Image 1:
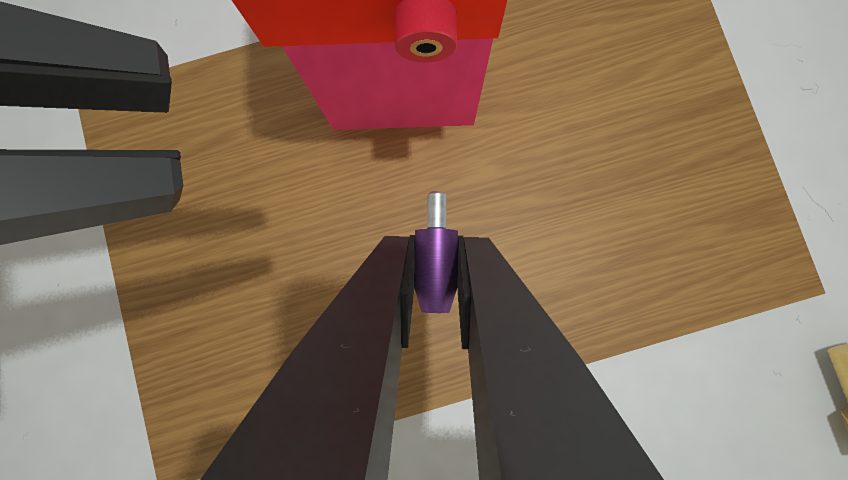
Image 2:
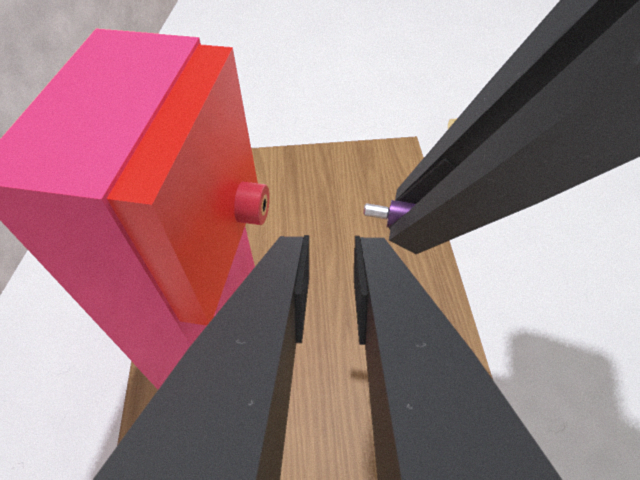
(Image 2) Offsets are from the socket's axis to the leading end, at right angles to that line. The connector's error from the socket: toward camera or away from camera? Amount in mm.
Toward camera, 1.3 mm.

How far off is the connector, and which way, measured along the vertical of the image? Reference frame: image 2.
3.6 mm toward the top

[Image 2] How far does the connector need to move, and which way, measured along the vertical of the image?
3.6 mm toward the bottom

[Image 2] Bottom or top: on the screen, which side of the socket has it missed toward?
top

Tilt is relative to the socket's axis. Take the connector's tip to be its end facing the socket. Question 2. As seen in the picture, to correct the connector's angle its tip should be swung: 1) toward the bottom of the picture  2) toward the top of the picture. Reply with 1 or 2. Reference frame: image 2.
1

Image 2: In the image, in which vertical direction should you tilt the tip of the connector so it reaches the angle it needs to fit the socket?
Down

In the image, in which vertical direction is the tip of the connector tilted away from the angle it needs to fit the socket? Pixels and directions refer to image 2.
Up
